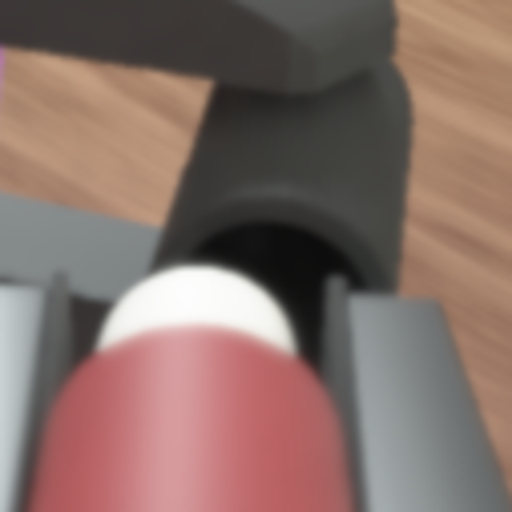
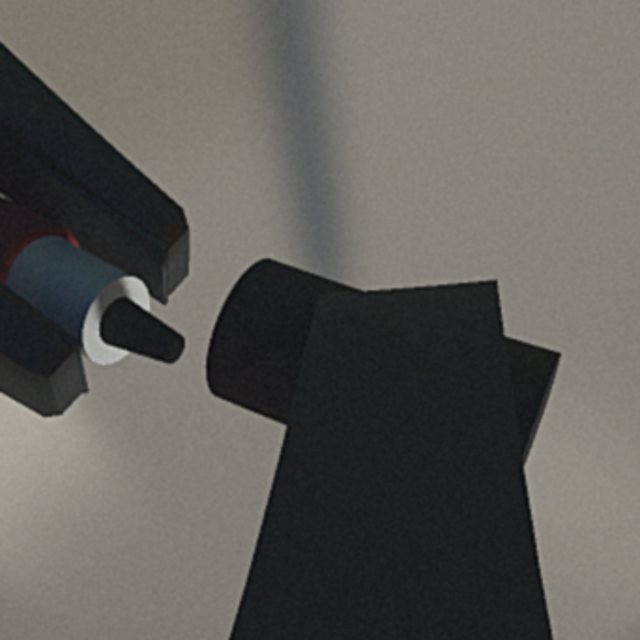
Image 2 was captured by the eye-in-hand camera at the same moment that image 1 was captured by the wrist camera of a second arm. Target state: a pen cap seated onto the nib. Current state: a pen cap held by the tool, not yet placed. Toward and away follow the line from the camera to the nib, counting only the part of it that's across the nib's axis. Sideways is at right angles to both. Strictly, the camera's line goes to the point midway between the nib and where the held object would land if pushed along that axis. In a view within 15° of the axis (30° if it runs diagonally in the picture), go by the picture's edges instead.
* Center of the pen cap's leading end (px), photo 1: [270, 312]
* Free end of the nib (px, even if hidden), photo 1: [198, 308]
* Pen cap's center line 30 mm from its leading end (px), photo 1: [308, 126]
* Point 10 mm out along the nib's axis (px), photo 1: [199, 254]
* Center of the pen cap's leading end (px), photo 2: [242, 327]
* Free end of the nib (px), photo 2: [174, 349]
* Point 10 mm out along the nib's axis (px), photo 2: [248, 383]
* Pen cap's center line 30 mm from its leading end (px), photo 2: [517, 423]
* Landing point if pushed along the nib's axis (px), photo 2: [193, 305]
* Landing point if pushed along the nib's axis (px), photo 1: [272, 351]

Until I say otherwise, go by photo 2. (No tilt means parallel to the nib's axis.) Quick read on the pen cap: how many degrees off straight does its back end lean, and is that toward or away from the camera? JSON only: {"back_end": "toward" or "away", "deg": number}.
{"back_end": "away", "deg": 10}

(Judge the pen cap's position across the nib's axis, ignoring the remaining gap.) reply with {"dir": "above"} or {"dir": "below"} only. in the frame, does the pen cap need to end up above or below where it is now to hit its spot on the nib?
{"dir": "below"}

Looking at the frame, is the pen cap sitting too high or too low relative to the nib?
Too high

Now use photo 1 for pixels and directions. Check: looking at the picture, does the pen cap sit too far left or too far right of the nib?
Too far right

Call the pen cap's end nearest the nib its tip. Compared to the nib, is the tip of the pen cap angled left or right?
Left.

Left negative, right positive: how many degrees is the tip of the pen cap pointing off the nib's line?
-7°
